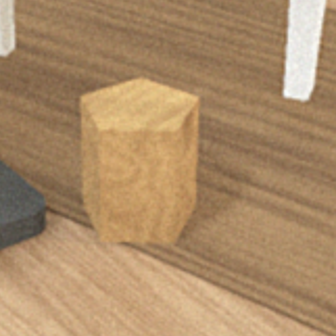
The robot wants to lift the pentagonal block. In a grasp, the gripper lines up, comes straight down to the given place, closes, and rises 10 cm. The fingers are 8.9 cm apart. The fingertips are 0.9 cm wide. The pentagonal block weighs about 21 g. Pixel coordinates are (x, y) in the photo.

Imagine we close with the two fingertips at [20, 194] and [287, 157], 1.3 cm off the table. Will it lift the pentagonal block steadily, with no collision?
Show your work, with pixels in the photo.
Way in: clear.
The fingers overlap it by 2.7 cm from their tips.
Width at the pads: 3.4 cm
Once gripped, the pads press on it head-on.
Weight: about 21 g
Center of mass: [139, 161], 0.3 cm horizontally from the middle of where it's gripped
The pads can hold that.
Answer: Yes.
